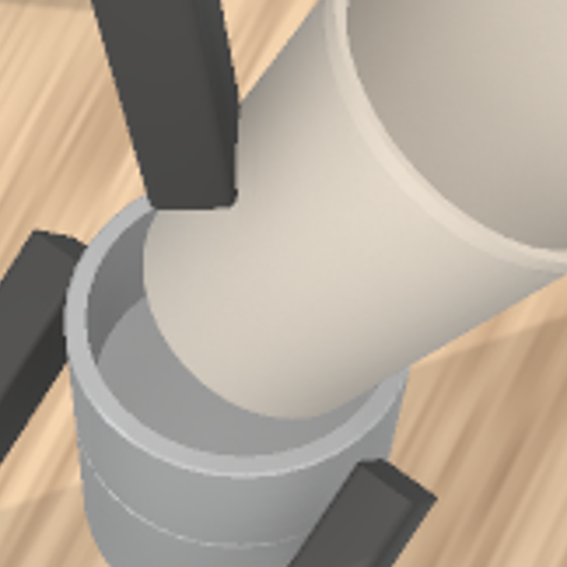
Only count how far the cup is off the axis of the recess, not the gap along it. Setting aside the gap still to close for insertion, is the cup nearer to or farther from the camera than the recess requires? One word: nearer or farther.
nearer
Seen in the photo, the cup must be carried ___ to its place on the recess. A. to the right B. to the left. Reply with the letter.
B
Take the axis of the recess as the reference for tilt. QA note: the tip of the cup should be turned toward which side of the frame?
Right
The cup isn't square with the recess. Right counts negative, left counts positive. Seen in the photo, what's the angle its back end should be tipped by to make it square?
26.3°
